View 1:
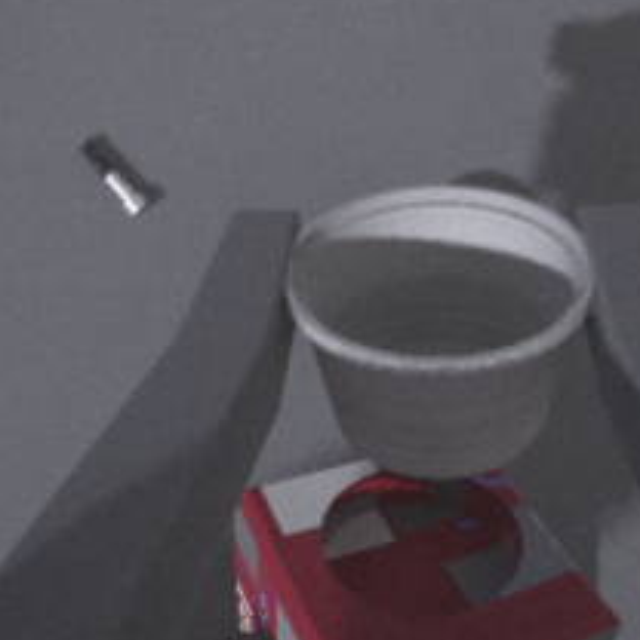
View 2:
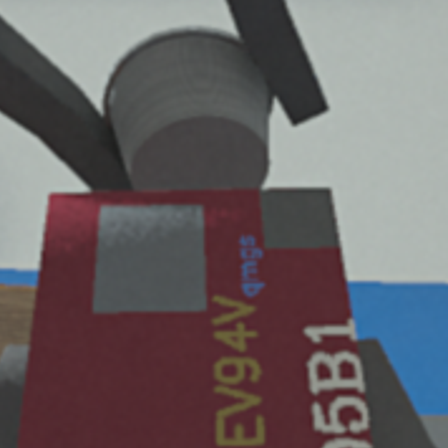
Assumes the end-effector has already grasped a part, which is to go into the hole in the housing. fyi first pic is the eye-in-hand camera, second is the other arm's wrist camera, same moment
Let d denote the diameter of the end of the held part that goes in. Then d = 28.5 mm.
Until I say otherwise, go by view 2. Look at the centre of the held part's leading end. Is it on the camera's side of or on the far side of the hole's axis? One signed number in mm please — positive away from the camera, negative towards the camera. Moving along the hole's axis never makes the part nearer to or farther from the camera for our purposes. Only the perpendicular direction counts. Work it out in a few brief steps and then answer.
View 2: leading end at x=200, y=171, hole at x=202, y=284
View 1: leading end at x=440, y=404, hole at x=422, y=537
Let g be the gap along the axis, d the offset away from view 2's camera, and s the offset to the right in view 2
s ≈ 0.3 mm
In view 2 it looks 22.6 mm out along the axis: 0.8 g - 0.59 d = 22.6
In view 1 it looks 18.7 mm out along the axis: 0.64 g + 0.66 d + 0.4 s = 18.7
Solving: g = 28.6 mm, d = 0.4 mm
=> +0.4

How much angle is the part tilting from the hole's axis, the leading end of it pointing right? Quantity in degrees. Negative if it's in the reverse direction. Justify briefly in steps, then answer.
Leading end at x=200, y=171
20 mm back along its center line: x=190, y=109
If it were straight, that would be at x=198, y=105
The difference has a component of 8.2 px left
At about 4.55 px/mm, that's 8.2 / 4.55 = 1.8 mm
Its back end leans asin(1.8 / 20) = 5° that way, so its leading end points right
=> +5
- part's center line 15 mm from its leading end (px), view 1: x=439, y=318
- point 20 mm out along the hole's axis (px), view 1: x=434, y=450
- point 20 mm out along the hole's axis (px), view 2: x=199, y=200
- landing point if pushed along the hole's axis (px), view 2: x=204, y=285
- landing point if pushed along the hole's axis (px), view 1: x=422, y=534
